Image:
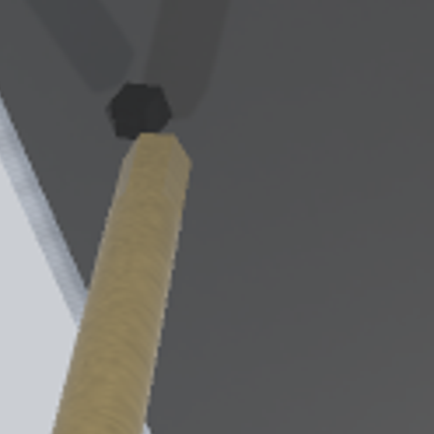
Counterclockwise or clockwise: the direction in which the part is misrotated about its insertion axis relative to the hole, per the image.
counterclockwise
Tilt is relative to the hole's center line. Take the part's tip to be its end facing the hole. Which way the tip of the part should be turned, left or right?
It should be turned to the left.
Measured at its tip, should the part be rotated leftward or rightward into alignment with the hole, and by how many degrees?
Leftward, 10.4°
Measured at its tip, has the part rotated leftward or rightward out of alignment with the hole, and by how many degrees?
Rightward, 10.4°
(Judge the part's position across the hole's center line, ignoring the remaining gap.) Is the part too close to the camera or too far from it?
Too far
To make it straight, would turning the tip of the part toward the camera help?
Yes
